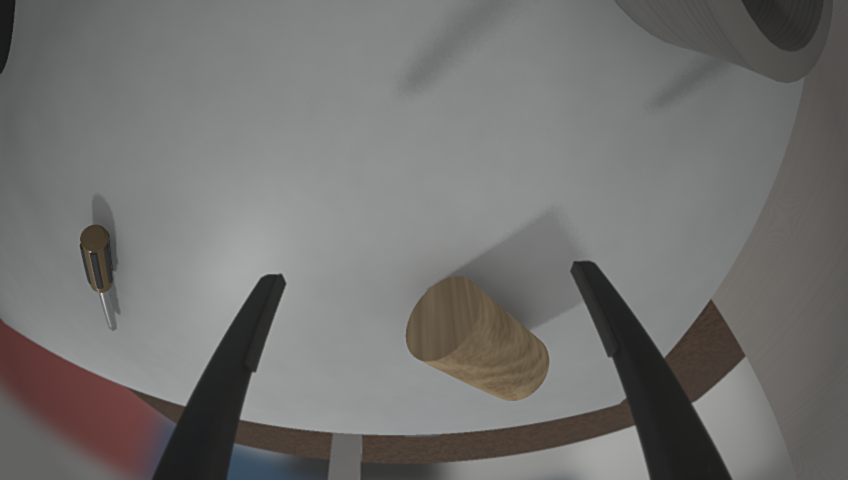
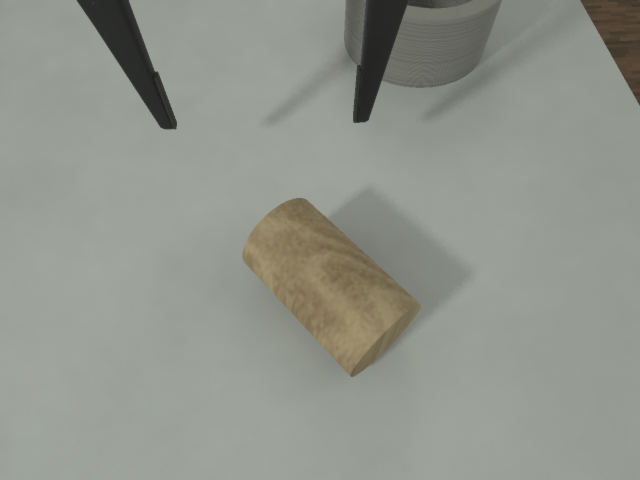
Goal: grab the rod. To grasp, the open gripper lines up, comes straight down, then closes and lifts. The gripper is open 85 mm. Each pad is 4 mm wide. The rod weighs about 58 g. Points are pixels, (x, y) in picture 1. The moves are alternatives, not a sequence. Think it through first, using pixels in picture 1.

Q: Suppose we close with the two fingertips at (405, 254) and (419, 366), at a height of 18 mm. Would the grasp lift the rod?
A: Way in: clear.
The fingers overlap it by 18 mm from their tips.
They meet a corner or a slope.
That's too steep for friction to hold.
Answer: No.

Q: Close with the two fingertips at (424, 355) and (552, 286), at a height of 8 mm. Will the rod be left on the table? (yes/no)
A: Way in: clear.
The fingers overlap it by 34 mm from their tips.
Width at the pads: 41 mm
Once gripped, the pads press on it head-on.
Weight: about 58 g
Center of mass: (484, 346), 1 mm horizontally from the middle of where it's gripped
The pads can hold that.
Answer: no
